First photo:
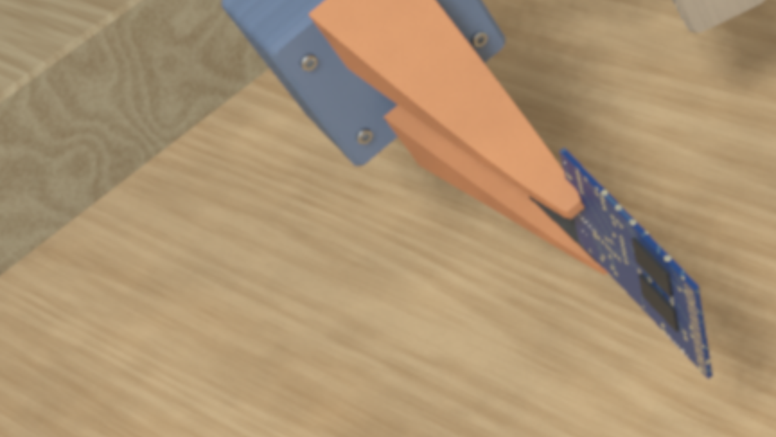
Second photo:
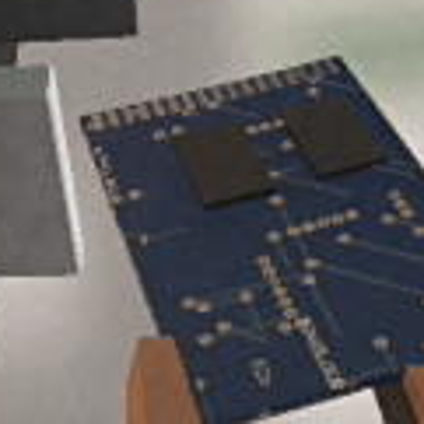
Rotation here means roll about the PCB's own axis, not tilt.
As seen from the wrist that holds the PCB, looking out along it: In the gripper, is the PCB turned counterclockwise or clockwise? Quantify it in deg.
counterclockwise, 12 degrees
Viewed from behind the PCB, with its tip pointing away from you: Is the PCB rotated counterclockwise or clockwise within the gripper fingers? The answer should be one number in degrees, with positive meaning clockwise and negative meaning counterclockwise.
-12
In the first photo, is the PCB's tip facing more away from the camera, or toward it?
toward
